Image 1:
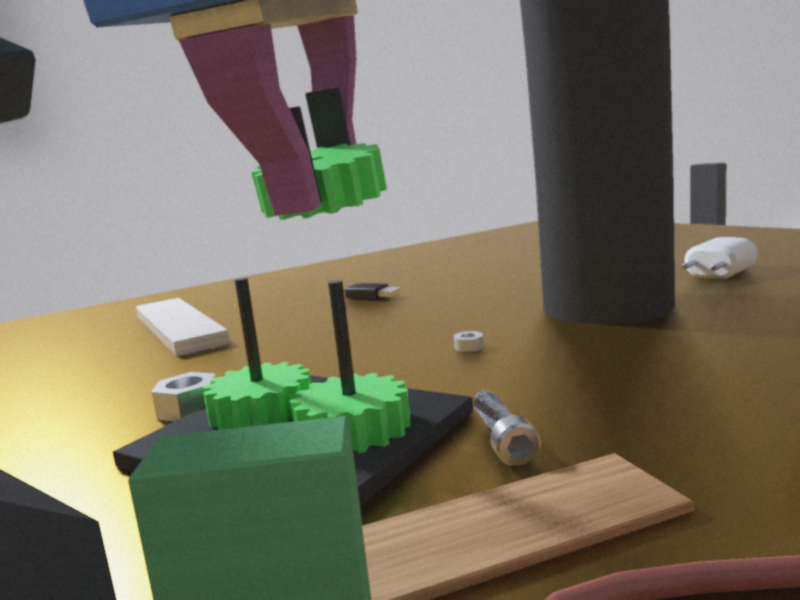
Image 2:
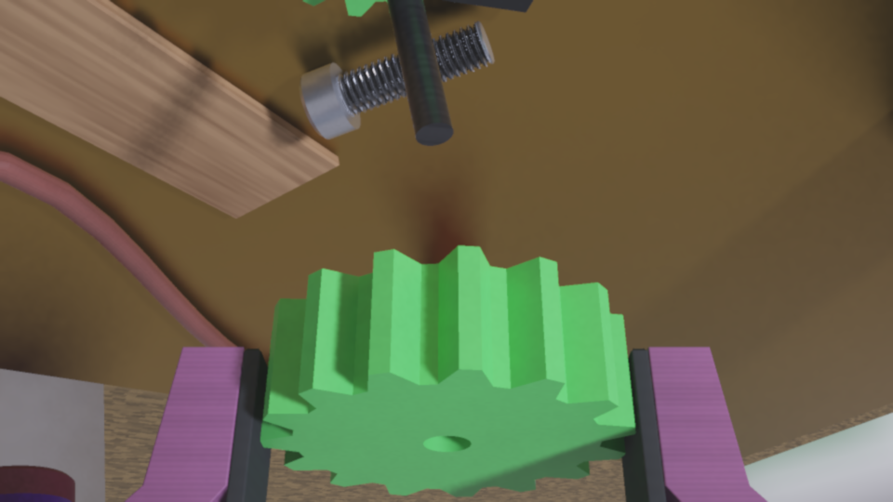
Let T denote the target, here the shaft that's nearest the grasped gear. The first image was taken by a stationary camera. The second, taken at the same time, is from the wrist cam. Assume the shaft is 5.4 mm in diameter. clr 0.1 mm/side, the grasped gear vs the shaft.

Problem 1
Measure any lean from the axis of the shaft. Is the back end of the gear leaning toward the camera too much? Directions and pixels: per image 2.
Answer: Yes
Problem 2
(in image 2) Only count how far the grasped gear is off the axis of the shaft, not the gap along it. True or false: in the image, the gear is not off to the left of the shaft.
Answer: False
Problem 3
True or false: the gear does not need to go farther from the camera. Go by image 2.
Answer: True
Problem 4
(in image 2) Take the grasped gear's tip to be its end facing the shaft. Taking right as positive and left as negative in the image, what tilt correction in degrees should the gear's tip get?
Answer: -10°
